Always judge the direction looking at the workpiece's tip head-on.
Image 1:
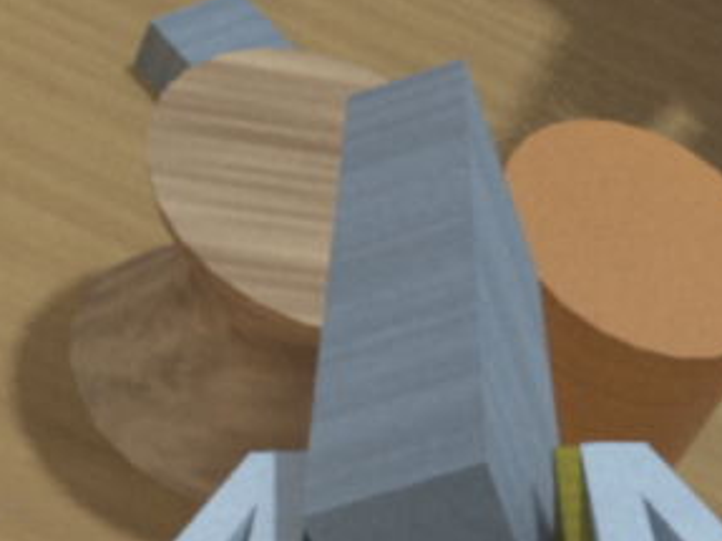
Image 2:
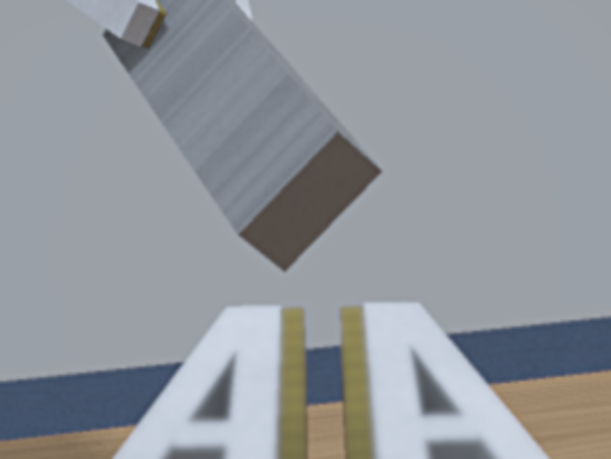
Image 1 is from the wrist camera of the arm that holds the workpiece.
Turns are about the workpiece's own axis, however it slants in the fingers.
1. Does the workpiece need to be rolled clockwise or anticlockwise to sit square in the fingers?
Anticlockwise
